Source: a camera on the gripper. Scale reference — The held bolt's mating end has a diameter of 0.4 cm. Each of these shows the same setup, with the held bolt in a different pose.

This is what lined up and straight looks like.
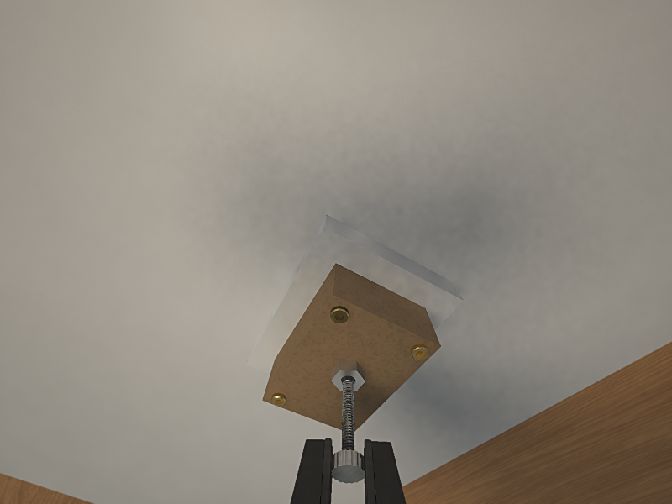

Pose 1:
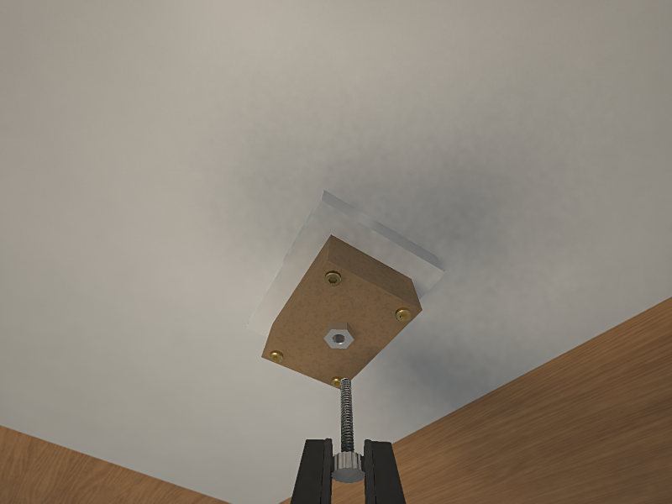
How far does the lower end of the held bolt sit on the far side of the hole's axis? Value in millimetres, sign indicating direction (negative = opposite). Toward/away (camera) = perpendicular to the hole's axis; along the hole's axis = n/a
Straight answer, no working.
3

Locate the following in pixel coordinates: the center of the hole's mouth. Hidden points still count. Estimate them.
(338, 339)

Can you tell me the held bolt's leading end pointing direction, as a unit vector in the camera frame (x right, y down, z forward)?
[0.01, -0.50, 0.87]

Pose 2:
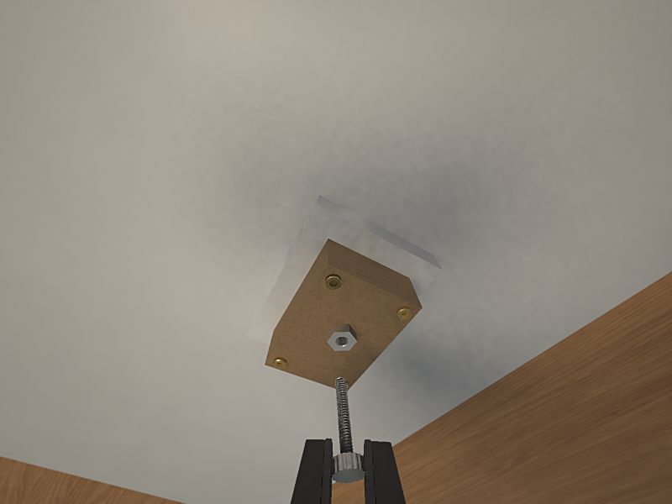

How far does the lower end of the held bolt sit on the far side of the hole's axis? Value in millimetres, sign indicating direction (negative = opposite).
1

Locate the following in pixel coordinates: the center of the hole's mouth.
(342, 341)

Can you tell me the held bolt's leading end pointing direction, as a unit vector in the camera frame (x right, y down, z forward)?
[-0.07, -0.52, 0.85]

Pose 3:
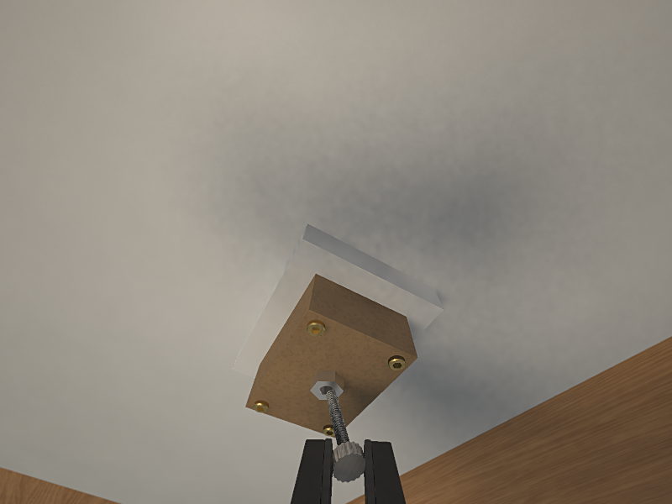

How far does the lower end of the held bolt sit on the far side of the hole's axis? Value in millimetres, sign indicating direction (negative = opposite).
0

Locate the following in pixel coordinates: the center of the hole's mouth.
(326, 390)

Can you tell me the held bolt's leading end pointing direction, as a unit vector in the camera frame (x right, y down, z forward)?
[-0.20, -0.20, 0.96]

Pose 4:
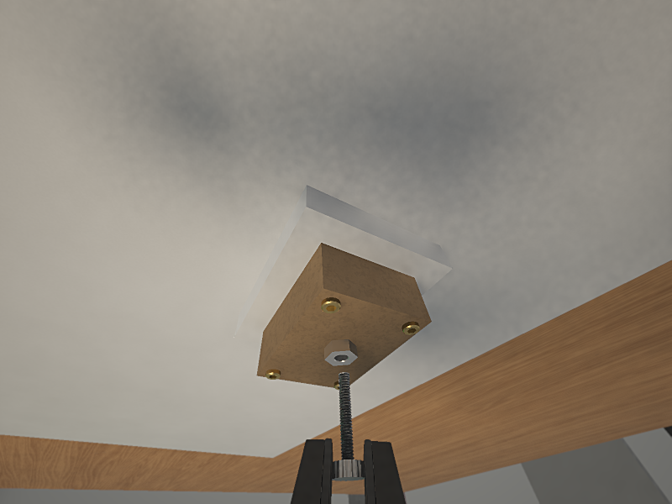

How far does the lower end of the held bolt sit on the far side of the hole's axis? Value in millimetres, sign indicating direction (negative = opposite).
-2

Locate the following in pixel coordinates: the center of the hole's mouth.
(341, 358)

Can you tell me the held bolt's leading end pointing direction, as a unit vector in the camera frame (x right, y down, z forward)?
[-0.02, -0.70, 0.71]

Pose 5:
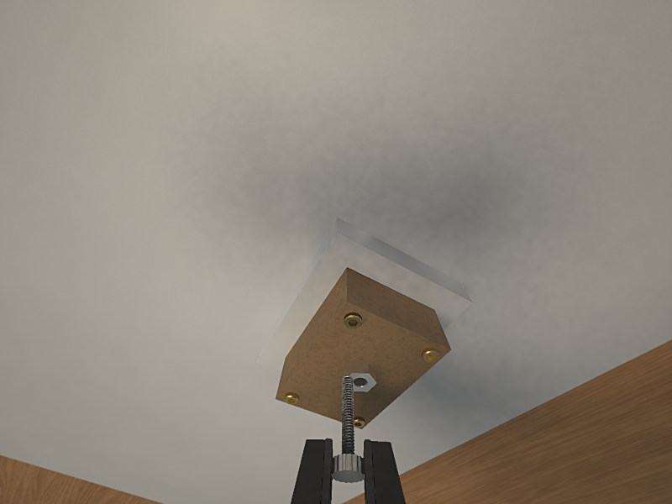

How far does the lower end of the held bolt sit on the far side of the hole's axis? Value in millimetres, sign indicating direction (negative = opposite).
-6

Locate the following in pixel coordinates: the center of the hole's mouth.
(360, 382)

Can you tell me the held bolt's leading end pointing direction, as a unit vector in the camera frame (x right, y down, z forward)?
[0.03, -0.55, 0.83]

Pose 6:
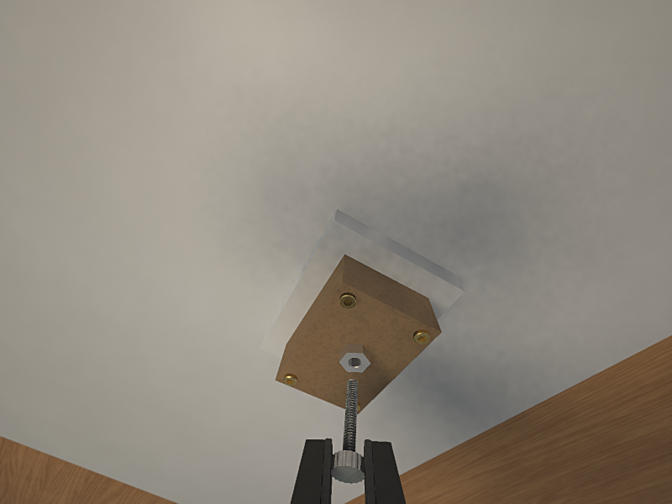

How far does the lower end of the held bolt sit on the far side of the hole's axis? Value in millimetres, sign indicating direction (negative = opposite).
-1

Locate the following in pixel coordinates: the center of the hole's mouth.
(354, 362)

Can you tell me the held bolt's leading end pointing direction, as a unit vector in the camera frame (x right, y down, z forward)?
[0.10, -0.47, 0.88]

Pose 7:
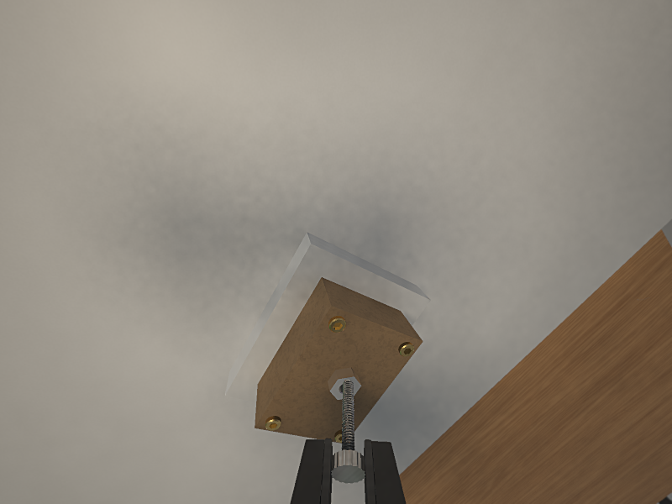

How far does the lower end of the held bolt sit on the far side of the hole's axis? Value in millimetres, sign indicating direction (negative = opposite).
-6

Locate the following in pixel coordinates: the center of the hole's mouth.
(345, 388)

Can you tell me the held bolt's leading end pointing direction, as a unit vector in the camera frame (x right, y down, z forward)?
[0.04, -0.44, 0.89]
